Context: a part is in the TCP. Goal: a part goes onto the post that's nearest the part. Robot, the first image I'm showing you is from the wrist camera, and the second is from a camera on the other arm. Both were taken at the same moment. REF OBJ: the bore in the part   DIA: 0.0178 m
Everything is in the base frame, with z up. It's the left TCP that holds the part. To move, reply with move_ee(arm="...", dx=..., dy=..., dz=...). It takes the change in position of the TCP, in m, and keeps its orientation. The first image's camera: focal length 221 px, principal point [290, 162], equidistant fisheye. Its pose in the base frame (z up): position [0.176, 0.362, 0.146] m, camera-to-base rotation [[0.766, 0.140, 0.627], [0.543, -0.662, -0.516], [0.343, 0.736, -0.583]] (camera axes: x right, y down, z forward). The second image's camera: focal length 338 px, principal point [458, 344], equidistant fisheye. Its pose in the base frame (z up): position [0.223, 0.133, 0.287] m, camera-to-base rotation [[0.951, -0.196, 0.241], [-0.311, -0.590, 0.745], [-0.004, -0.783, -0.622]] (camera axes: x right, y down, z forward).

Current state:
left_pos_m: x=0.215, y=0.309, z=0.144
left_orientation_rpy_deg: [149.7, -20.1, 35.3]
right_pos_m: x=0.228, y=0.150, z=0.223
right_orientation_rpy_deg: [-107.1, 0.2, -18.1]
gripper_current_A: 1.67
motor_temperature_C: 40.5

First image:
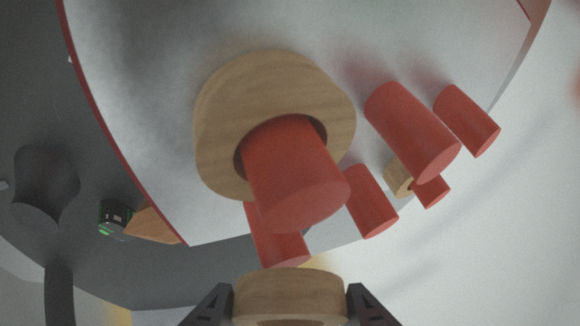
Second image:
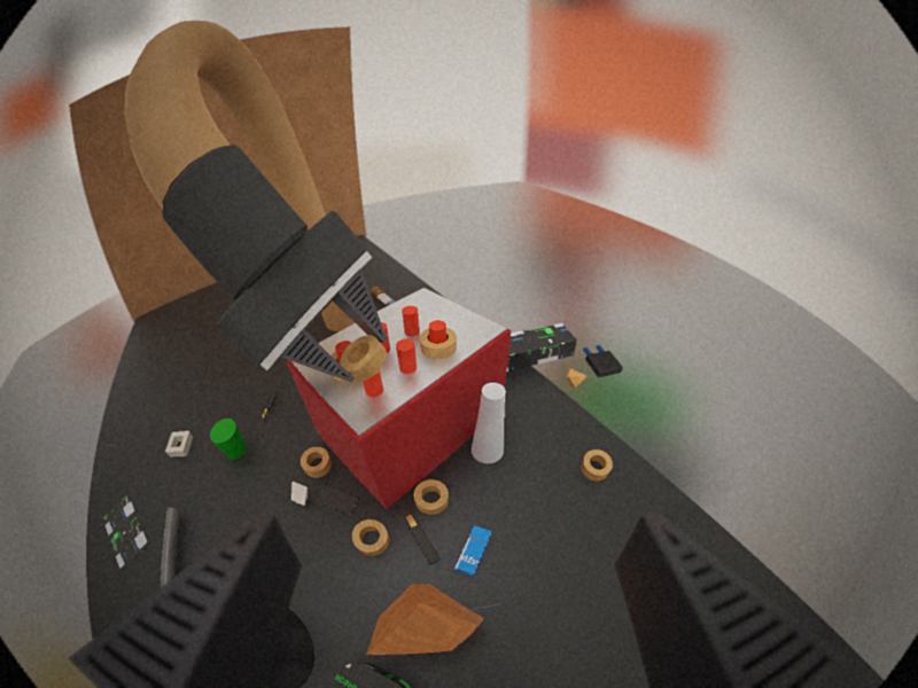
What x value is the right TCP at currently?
0.228
